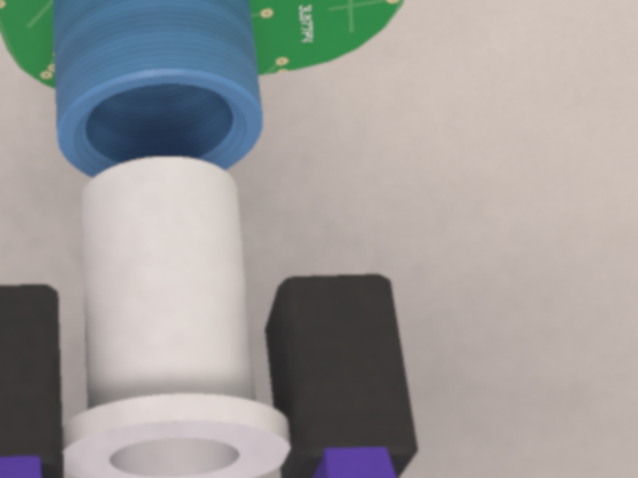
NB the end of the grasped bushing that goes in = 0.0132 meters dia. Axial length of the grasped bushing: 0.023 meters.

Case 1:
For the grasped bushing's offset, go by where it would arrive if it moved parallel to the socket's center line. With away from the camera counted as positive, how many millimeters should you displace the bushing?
4.1 mm

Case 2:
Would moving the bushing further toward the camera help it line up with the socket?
No

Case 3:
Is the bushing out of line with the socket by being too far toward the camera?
Yes

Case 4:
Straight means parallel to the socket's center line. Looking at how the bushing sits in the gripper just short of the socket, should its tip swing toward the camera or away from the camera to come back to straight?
Its tip should swing 2° away from the camera.
